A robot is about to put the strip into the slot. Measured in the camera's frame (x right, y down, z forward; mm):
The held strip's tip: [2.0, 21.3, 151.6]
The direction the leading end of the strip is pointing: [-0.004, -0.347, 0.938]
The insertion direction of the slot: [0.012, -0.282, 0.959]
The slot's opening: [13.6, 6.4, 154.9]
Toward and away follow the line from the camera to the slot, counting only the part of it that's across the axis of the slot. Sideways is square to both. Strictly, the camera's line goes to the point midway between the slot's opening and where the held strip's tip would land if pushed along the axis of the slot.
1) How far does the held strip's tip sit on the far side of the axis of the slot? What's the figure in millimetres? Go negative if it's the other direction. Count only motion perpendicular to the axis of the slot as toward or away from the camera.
12.1
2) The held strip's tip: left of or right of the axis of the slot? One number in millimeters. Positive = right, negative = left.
-12.8
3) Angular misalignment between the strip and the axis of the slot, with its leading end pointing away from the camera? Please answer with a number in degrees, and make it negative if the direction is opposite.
-4
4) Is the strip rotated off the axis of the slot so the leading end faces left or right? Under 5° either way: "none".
none
